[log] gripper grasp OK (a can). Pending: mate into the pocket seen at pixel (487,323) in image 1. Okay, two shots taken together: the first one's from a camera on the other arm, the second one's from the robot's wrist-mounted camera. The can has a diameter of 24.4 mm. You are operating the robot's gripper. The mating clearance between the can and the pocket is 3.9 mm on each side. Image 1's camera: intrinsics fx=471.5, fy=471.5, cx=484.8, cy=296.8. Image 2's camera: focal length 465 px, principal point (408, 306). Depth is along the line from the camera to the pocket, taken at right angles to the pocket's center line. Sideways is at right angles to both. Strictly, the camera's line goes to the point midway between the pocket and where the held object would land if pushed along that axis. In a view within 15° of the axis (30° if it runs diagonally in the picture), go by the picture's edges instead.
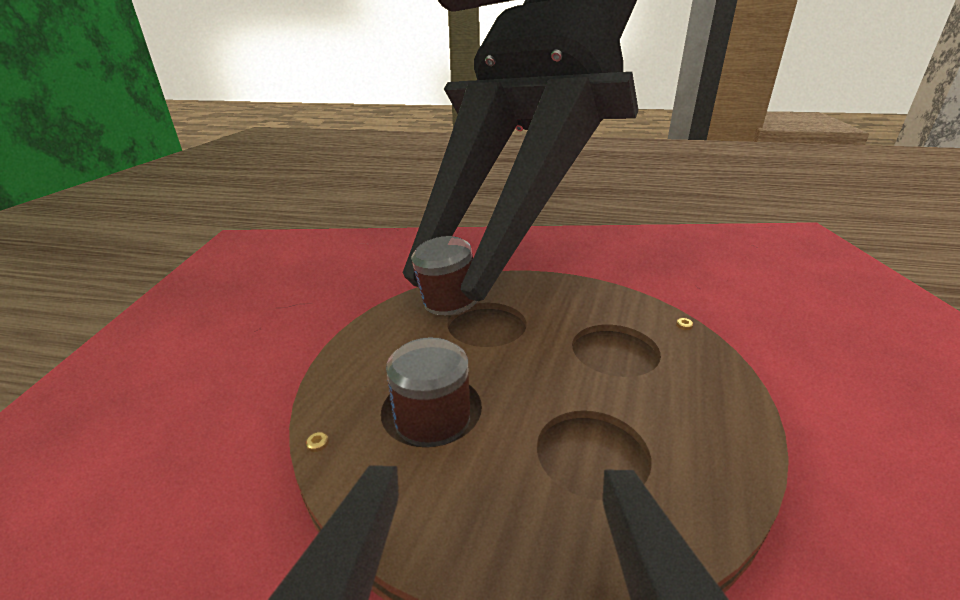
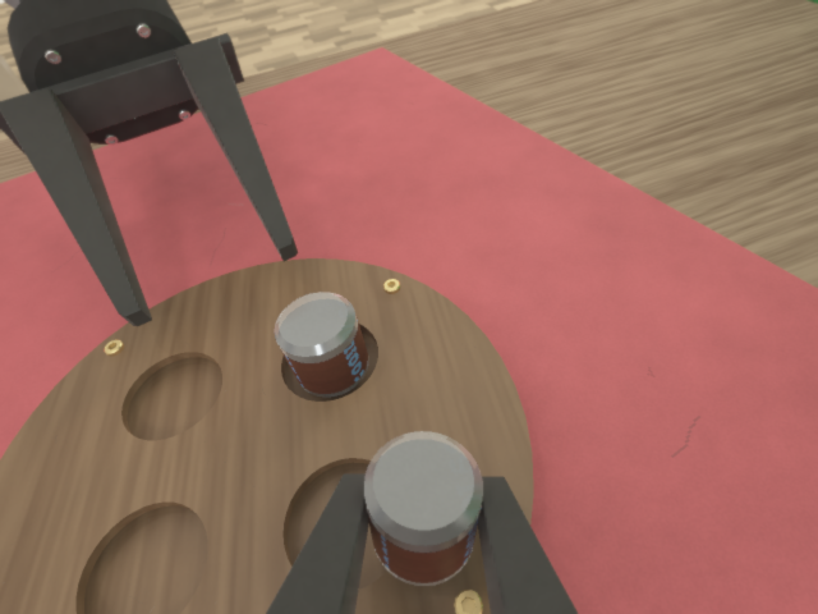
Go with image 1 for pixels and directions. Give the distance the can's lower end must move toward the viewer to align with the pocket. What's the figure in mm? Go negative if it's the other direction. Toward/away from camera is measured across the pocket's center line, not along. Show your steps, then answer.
Image 1: lower end at (452, 302), pocket at (487, 323)
Image 2: lower end at (423, 532), pocket at (345, 519)
Let g be the gap along the axis, d the offset away from image 1's camera, and s the offset to the right in image 1
s ≈ -14.0 mm
In image 1 it looks 9.3 mm out along the axis: 0.83 g + 0.56 d + 0.02 s = 9.3
In image 2 it looks -13.9 mm out along the axis: 0.36 g - 0.93 d + 0.08 s = -13.9
Solving: g = 1.8 mm, d = 14.4 mm
Answer: 14.4

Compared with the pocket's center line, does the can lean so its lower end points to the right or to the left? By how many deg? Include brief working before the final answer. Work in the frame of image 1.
Lower end at (452, 302)
20 mm back along its center line: (443, 261)
If it were straight, that would be at (450, 260)
The difference has a component of 7.0 px to the left
At about 2.46 px/mm, that's 7.0 / 2.46 = 2.8 mm
Its top leans asin(2.8 / 20) = 8° that way, so its lower end points to the right
Answer: Right, 8 degrees

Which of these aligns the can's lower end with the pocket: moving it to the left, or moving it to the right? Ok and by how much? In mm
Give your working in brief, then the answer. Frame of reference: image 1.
Lower end at (452, 302), pocket at (487, 323)
Gap along the axis ≈ 1.9 mm
Pushed straight in, it lands at (452, 305)
Its miss has a component of 33.4 px to the left
Scale that way ≈ 2.39 px/mm
Offset = 33.4 / 2.39 = 14.0 mm
Answer: Right, 14.0 mm
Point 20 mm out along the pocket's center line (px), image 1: (486, 280)
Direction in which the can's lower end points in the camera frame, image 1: [0.15, 0.82, 0.55]
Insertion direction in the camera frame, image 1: [0.01, 0.86, 0.51]
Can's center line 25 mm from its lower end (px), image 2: (423, 481)
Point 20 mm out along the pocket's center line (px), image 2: (326, 491)
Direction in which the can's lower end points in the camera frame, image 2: [0.02, 0.74, 0.67]
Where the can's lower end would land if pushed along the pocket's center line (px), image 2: (423, 534)
